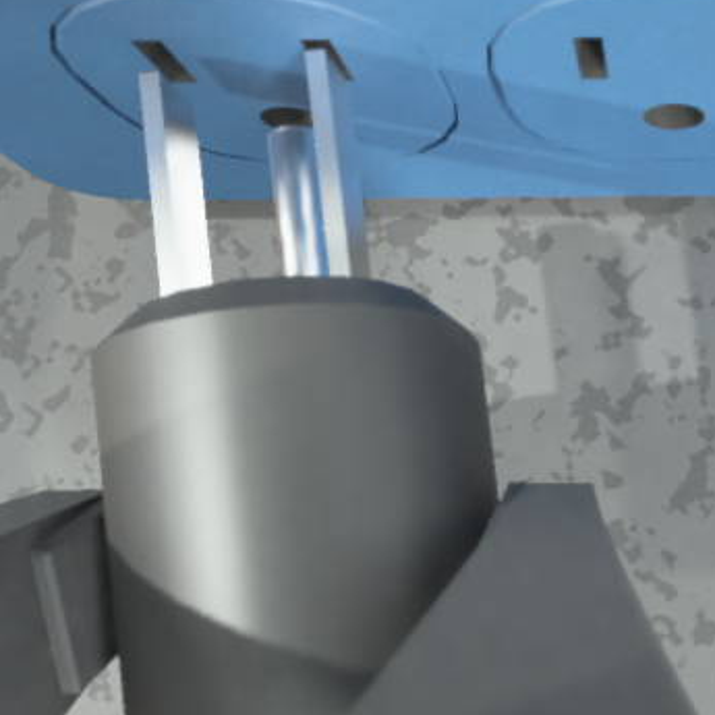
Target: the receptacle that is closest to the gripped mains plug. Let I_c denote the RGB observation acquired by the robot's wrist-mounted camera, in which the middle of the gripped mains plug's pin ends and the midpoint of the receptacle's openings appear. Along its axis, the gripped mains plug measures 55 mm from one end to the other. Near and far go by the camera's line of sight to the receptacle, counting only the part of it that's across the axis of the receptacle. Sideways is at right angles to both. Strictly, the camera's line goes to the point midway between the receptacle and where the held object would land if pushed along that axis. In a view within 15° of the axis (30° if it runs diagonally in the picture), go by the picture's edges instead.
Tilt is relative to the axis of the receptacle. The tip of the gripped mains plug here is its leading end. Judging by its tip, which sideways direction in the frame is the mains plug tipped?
Left

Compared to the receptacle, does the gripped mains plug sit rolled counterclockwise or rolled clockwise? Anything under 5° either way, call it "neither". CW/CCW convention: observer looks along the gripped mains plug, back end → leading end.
neither
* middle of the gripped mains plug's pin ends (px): [270, 103]
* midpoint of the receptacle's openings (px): [269, 90]
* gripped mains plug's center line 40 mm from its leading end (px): [323, 582]
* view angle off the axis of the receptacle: 67°
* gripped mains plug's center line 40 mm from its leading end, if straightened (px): [261, 586]
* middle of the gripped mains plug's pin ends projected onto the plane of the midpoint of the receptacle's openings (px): [271, 92]
